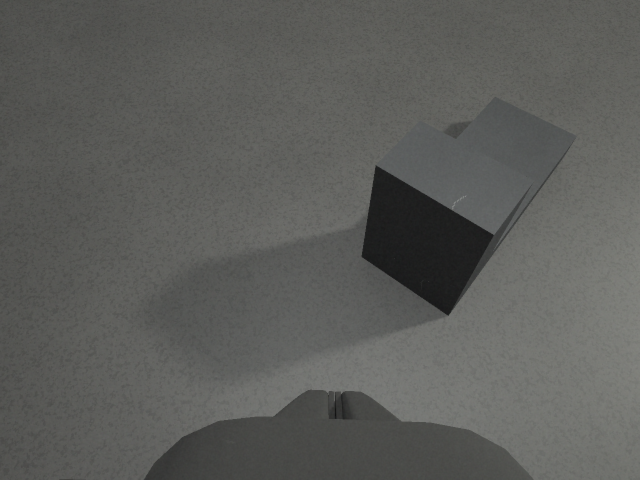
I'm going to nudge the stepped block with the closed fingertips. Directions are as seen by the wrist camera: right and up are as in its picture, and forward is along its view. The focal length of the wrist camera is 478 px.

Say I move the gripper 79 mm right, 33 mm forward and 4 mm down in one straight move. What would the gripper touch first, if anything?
Nothing

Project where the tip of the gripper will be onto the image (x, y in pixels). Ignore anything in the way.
(547, 382)

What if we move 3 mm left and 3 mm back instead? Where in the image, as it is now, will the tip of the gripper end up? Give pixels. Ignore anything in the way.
(322, 406)

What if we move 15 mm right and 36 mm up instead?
(384, 284)
